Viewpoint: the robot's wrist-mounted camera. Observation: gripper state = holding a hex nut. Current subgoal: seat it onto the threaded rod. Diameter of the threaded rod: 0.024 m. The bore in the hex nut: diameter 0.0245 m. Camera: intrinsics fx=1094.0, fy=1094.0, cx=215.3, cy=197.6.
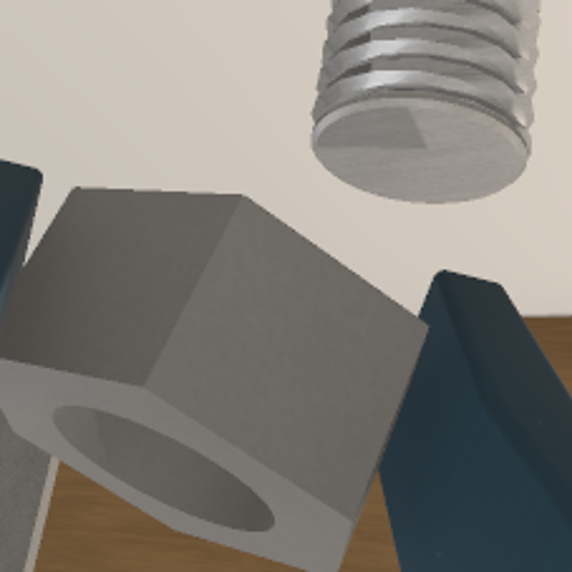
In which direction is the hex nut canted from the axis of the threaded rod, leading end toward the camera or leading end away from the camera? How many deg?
6 degrees away
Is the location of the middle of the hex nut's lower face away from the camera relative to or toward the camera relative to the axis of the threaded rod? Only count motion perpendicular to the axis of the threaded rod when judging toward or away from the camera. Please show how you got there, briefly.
Leading end at x=244, y=301, threaded rod at x=416, y=158
Gap along the axis ≈ 16.9 mm
Pushed straight on, it lands at x=269, y=162
Its miss has a component of 24.4 px away from the camera
Scale that way ≈ 4.14 px/mm
Offset = 24.4 / 4.14 = 5.9 mm
Final answer: away
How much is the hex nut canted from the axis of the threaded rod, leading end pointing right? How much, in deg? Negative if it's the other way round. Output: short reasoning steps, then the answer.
Leading end at x=244, y=301
20 mm back along its center line: x=163, y=467
If it were straight, that would be at x=211, y=487
The difference has a component of 49.4 px left
At about 10.0 px/mm, that's 49.4 / 10.0 = 4.9 mm
Its back end leans asin(4.9 / 20) = 14° that way, so its leading end points right
Final answer: 14
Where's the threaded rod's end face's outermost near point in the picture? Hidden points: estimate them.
x=430, y=108
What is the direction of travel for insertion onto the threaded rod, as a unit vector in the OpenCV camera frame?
[0.18, -0.89, 0.41]
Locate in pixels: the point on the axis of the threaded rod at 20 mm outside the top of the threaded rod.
x=395, y=334
